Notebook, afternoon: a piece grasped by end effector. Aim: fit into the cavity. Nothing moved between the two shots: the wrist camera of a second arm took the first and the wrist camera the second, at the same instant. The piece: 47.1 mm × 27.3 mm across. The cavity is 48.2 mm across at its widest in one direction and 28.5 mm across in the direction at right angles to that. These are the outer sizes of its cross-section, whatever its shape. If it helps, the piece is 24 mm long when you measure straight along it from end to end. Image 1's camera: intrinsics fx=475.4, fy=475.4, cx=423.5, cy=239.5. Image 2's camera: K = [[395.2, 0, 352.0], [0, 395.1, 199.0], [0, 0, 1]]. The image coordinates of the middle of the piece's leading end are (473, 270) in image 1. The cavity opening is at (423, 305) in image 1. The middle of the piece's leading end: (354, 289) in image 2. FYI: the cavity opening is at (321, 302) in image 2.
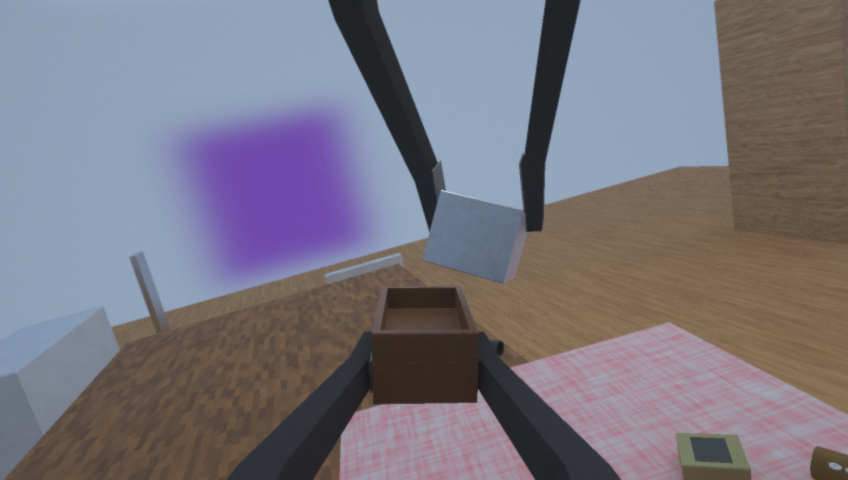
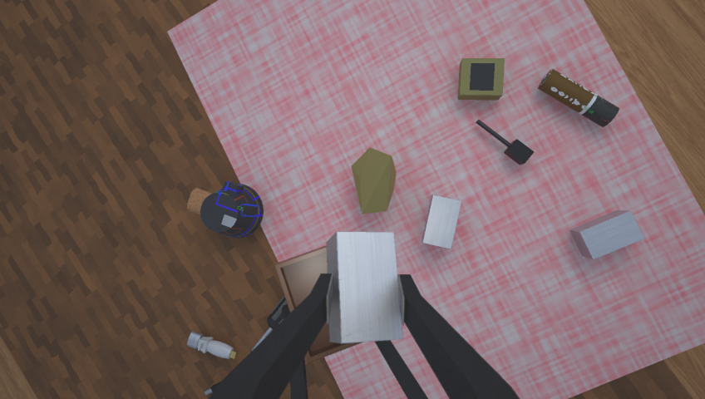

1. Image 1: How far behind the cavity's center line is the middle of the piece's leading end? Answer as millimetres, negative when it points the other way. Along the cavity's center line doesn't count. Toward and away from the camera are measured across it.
3.8
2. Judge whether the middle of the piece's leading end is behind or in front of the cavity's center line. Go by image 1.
behind
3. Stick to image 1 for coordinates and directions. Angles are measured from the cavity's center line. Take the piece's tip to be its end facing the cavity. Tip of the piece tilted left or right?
Left
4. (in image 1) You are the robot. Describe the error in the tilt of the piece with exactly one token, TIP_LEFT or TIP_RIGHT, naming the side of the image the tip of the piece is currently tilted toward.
TIP_LEFT
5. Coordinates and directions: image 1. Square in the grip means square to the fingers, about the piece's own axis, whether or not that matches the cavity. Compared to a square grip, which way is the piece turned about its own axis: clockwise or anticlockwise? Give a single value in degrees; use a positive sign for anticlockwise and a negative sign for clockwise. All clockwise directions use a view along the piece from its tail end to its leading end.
4
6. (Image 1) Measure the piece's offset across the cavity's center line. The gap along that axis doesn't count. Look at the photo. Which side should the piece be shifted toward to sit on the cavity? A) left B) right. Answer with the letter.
A
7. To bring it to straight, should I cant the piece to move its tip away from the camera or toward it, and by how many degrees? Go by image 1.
Tip away from the camera, 9°
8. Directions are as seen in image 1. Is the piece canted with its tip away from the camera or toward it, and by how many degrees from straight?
Tip toward the camera, 9°
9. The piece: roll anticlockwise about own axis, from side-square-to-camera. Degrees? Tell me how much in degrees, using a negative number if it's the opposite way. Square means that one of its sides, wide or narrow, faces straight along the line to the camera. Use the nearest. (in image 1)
-9
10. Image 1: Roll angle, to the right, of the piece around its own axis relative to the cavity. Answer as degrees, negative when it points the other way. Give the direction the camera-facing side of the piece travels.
-18
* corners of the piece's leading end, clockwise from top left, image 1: (422, 260), (451, 260), (514, 278), (503, 284)
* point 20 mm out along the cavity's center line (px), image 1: (423, 252)
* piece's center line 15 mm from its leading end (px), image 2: (363, 286)
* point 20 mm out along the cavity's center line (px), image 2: (320, 309)
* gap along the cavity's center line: 12.7 mm
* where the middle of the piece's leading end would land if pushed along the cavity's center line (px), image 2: (353, 285)
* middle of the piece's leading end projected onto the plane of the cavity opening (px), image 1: (472, 303)
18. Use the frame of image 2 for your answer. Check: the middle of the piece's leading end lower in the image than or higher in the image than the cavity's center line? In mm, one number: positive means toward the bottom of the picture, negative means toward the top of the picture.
-8.4
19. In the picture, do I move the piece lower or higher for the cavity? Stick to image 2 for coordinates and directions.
Move it lower in the picture.
